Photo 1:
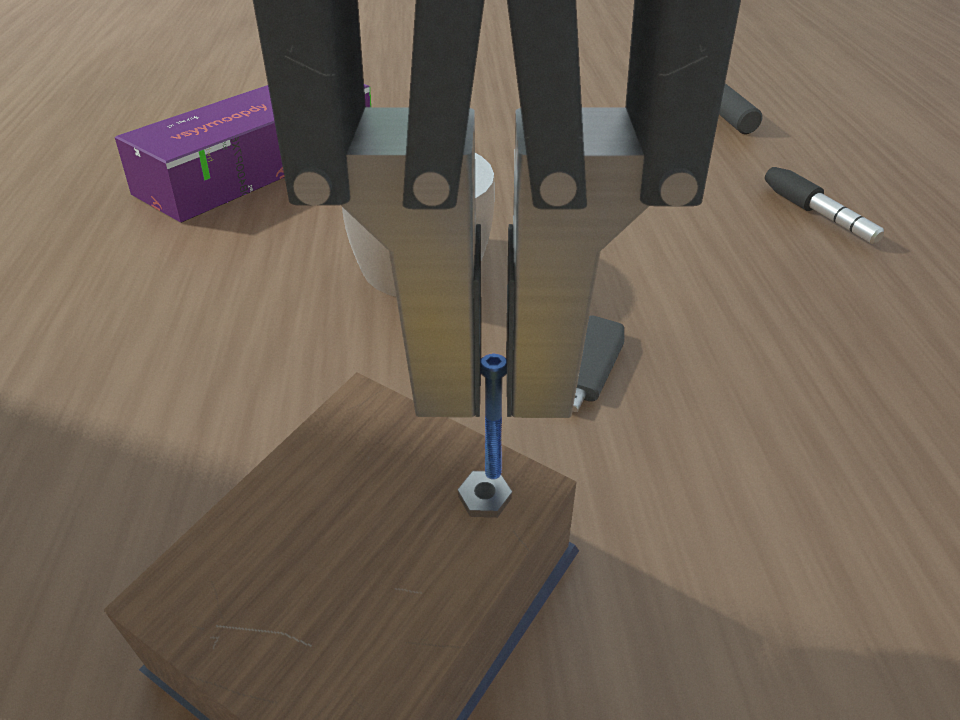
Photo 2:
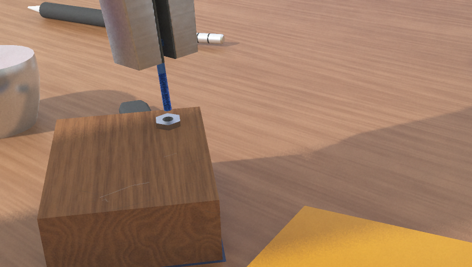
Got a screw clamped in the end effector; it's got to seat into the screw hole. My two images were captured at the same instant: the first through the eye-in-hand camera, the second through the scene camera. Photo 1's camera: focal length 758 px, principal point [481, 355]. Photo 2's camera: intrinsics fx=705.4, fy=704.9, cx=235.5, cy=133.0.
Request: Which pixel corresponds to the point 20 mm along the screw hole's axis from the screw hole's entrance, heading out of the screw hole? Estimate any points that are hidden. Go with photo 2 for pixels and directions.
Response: [163, 68]
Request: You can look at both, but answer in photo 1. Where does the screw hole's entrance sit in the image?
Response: [484, 490]
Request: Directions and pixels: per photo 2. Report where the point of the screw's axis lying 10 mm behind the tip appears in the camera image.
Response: [163, 84]
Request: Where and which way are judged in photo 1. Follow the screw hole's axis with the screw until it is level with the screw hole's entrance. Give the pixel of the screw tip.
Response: [493, 482]
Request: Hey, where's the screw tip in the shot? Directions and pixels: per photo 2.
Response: [167, 109]
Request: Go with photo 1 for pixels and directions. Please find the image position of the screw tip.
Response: [493, 474]
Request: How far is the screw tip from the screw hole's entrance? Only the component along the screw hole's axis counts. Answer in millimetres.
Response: 2.5 mm
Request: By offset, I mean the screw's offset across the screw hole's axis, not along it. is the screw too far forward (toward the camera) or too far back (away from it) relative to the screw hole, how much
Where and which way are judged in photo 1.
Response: too far back, 1.9 mm
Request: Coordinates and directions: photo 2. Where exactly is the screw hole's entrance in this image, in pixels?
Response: [167, 119]
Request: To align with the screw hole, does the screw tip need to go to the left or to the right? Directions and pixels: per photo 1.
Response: Left
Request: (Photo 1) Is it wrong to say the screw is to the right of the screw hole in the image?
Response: No
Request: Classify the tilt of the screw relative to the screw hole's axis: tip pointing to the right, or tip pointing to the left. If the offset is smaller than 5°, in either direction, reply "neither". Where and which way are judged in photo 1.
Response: neither
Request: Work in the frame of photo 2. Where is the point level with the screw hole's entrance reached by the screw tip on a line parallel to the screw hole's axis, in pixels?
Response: [168, 116]
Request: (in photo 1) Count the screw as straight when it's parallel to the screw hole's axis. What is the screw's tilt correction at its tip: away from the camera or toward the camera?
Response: The tip needs 7° away from the camera.
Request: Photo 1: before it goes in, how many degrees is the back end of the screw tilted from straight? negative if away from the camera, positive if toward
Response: -7°
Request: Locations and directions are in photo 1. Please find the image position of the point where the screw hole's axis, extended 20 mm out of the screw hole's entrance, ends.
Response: [483, 419]
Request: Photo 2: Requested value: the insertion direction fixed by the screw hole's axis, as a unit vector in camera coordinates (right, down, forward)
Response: [0.03, 0.88, 0.47]
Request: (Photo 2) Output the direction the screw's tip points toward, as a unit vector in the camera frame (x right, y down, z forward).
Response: [0.11, 0.92, 0.38]
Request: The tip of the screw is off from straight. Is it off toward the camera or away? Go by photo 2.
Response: toward
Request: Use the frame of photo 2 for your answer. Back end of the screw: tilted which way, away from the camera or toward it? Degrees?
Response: Away from the camera, 6°
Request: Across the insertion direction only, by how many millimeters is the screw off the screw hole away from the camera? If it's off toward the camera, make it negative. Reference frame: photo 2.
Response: +2.4 mm
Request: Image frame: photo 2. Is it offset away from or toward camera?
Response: Away
